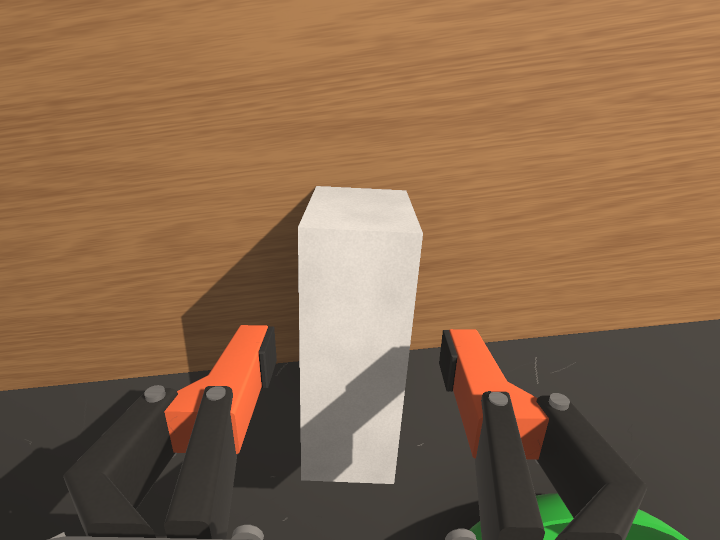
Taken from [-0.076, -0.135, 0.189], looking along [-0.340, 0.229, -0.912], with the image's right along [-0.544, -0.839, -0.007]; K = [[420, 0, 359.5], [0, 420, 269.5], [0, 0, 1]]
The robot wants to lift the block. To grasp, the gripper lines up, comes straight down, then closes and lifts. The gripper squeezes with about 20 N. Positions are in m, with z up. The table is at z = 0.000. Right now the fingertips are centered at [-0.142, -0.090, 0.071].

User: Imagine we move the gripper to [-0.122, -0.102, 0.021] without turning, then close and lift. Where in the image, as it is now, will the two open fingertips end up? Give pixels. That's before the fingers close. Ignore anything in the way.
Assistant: [291, 227] and [422, 230]

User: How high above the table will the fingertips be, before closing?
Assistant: 0.021 m

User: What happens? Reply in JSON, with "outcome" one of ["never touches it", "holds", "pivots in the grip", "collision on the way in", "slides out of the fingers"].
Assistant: {"outcome": "holds"}
